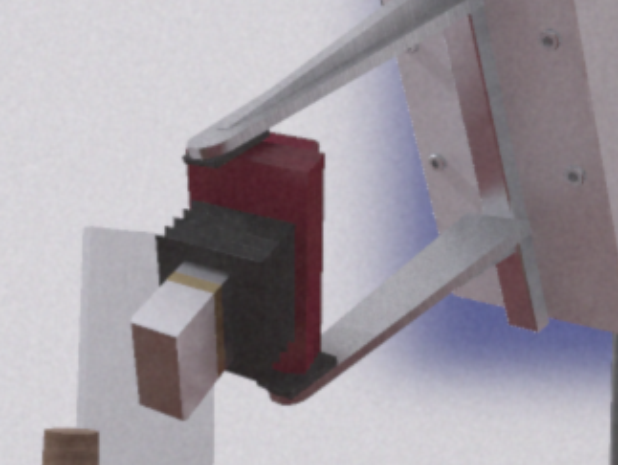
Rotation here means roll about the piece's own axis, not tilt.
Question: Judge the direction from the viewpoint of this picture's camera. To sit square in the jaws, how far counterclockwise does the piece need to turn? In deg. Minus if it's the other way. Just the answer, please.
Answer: 16
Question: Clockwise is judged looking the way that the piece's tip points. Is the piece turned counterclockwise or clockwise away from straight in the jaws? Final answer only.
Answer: Counterclockwise
